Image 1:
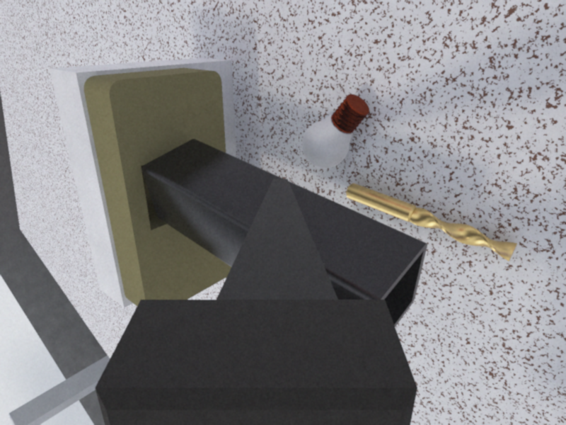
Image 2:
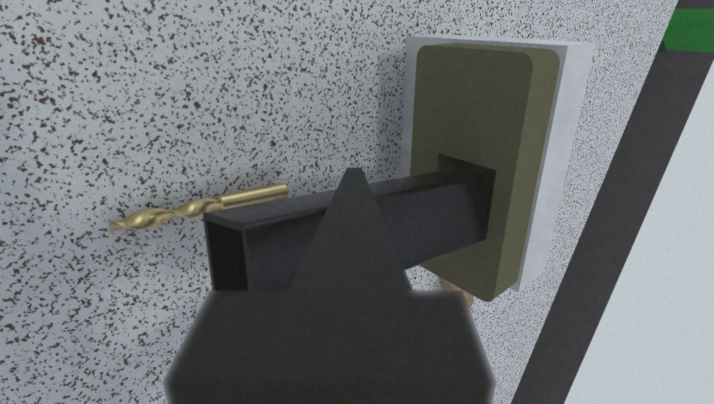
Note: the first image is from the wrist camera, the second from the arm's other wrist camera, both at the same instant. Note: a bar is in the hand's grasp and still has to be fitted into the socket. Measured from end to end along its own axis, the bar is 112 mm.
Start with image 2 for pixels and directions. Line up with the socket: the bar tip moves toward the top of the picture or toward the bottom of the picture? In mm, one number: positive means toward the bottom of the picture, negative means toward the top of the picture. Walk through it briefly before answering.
Tip at (457, 204), socket at (461, 192)
Gap along the axis ≈ 2.3 mm
Pushed straight in, it lands at (460, 203)
Its miss has a component of 9.1 px toward the bottom of the picture
Scale that way ≈ 2.15 px/mm
Offset = 9.1 / 2.15 = 4.2 mm
=> -4.2

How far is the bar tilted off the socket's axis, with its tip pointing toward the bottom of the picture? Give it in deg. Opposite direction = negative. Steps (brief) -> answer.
Tip at (457, 204)
50 mm back along its center line: (380, 225)
If it were straight, that would be at (380, 240)
The difference has a component of 13.3 px toward the top of the picture
At about 2.56 px/mm, that's 13.3 / 2.56 = 5.2 mm
Its rear end leans asin(5.2 / 50) = 6° that way, so its tip points toward the bottom of the picture
=> 6

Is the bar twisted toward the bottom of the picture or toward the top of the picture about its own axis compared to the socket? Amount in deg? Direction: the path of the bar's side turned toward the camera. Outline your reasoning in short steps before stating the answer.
Across its tip, its midline runs from (456, 172) to (458, 236)
Matched to the socket, that would run from (463, 174) to (451, 234)
So it's rolled about 14° toward the top of the picture
=> up, 14 degrees

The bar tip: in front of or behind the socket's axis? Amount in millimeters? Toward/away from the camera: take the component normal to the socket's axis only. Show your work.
Image 2: tip at (457, 204), socket at (461, 192)
Image 1: tip at (177, 179), socket at (175, 189)
Let g be the gap along the axis, d the offset away from image 2's camera, and s the offset downward in image 2
s ≈ 4.2 mm
In image 2 it looks 4.2 mm out along the axis: 0.64 g + 0.77 d - 0.01 s = 4.2
In image 1 it looks -4.7 mm across the axis (down is positive): -0.96 d - 0.29 s = -4.7
Solving: g = 2.3 mm, d = 3.6 mm
=> behind, 3.6 mm

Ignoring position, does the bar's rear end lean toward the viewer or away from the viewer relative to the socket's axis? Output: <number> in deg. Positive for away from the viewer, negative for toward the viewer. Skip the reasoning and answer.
-4

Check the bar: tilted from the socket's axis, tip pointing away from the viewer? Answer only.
yes

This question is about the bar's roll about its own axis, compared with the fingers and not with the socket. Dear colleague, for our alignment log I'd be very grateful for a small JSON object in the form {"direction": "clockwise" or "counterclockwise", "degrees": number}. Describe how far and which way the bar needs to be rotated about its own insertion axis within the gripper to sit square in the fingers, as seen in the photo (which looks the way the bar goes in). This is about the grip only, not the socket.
{"direction": "clockwise", "degrees": 14}

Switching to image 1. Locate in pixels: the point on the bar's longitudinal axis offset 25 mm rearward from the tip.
(213, 199)

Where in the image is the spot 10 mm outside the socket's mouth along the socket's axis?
(188, 194)

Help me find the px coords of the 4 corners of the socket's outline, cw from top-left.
(140, 165), (198, 150), (204, 209), (150, 230)

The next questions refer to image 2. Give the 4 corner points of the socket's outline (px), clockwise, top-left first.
(438, 153), (496, 170), (486, 234), (433, 211)

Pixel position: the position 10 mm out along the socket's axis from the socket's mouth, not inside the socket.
(448, 198)

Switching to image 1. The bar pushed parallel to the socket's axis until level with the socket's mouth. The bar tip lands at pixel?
(174, 178)
